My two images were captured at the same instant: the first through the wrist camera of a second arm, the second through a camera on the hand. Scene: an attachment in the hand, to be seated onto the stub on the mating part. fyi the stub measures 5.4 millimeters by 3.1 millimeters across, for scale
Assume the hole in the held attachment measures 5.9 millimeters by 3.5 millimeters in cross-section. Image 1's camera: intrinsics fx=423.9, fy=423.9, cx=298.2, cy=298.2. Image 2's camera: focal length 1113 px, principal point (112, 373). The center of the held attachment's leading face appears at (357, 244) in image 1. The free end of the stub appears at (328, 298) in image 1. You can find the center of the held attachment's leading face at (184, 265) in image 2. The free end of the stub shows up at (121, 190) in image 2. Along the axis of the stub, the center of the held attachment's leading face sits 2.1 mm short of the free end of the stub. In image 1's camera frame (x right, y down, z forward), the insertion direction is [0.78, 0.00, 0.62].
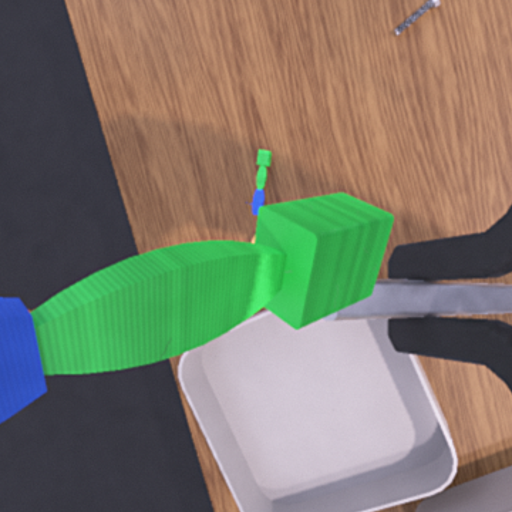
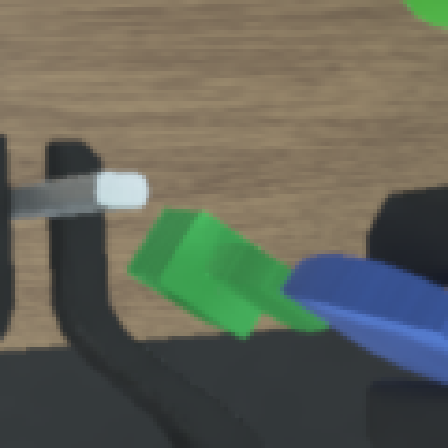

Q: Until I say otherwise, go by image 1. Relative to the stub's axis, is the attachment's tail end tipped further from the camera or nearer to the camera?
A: Nearer
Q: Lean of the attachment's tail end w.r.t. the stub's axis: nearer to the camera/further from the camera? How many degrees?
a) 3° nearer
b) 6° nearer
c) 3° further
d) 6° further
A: b
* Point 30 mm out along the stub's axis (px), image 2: (336, 162)
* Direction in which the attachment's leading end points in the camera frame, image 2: [-0.23, -0.17, 0.96]
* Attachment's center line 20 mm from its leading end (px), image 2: (260, 284)
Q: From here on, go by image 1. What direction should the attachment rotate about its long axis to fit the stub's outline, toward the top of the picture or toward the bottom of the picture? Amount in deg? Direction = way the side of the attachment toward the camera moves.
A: 30° up
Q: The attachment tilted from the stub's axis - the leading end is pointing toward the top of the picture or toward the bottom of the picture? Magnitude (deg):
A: 15° up
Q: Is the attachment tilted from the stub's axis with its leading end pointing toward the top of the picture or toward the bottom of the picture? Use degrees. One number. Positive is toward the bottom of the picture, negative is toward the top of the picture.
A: -15
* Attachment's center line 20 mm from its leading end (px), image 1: (197, 294)
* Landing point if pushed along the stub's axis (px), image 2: (172, 265)
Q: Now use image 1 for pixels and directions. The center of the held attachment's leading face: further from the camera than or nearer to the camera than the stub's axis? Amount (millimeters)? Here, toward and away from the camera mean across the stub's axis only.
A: 6.3 mm nearer
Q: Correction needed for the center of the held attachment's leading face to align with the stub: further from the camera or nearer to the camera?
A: Further
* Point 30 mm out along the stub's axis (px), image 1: (47, 298)
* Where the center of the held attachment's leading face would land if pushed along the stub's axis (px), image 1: (370, 246)
